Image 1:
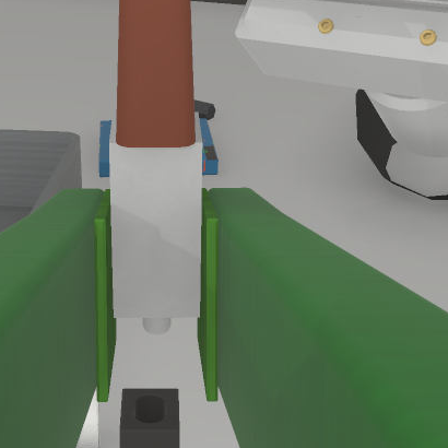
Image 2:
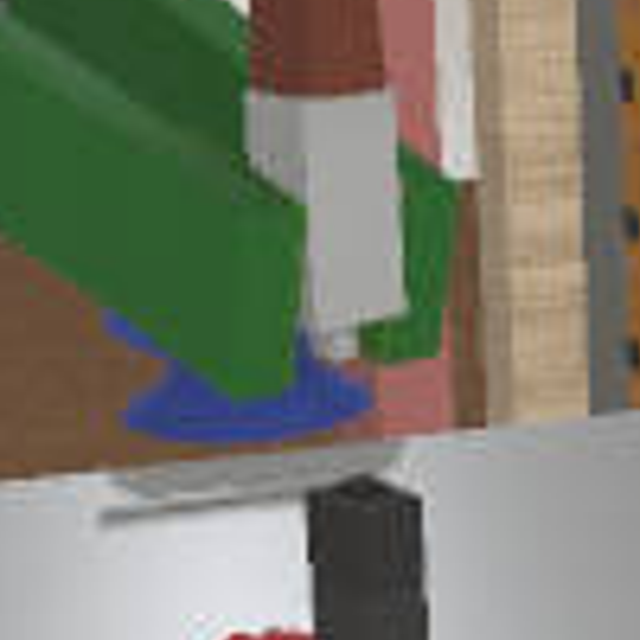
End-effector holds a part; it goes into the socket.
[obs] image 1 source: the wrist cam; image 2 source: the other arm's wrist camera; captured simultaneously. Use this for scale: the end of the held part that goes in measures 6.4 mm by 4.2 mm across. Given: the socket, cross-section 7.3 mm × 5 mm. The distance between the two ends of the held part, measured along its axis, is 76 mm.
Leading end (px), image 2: (334, 354)
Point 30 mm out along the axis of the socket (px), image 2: (346, 242)
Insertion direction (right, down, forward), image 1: [0.01, 0.92, 0.38]
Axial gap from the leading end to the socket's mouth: 16.6 mm
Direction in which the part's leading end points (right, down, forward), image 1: [0.01, 0.92, 0.38]
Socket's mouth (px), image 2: (361, 491)
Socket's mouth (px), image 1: (150, 408)
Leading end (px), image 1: (156, 324)
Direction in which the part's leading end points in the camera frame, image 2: [0.05, 0.96, 0.26]
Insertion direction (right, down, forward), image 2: [0.05, 0.96, 0.26]
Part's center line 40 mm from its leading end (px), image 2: (313, 9)
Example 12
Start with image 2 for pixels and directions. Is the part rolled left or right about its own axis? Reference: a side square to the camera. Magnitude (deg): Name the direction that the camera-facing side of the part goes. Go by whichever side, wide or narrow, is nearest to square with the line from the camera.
Can't tell exactly from this view: probably between 26° right and 80° right. I'd look again from closer, or from another side.
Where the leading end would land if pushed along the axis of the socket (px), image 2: (343, 489)
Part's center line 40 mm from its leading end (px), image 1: (155, 62)
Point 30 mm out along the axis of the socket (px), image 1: (148, 236)
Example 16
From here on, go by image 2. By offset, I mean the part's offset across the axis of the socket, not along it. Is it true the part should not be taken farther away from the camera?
Yes
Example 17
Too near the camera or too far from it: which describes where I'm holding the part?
Too far from it.
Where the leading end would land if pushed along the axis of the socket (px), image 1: (157, 417)
